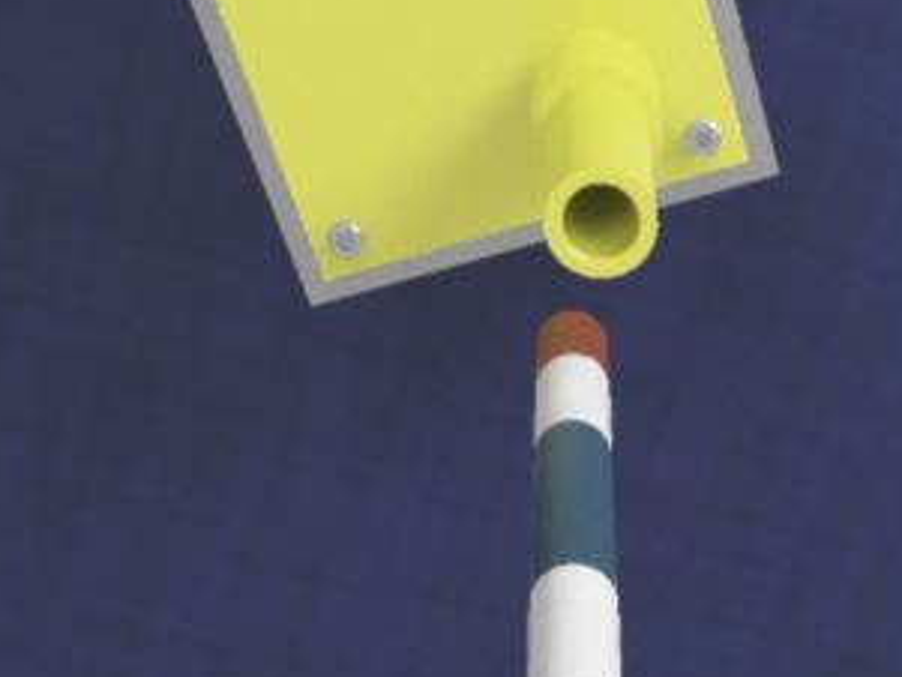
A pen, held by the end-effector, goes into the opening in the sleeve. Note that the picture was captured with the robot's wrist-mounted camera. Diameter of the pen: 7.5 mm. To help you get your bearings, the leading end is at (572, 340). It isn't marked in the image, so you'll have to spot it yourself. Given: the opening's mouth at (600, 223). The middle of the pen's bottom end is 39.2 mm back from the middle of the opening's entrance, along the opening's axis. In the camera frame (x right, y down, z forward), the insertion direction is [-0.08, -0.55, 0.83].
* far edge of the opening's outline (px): (601, 260)
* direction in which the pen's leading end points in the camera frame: [-0.08, -0.54, 0.84]
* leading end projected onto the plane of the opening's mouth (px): (571, 223)
